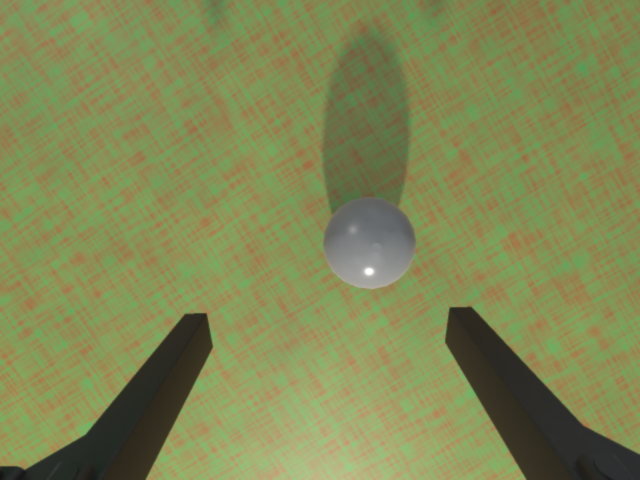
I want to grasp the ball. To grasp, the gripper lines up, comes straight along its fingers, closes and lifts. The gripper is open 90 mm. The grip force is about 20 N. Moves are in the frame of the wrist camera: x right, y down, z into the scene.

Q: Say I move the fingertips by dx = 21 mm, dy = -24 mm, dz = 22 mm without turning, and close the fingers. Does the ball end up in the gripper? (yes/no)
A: no
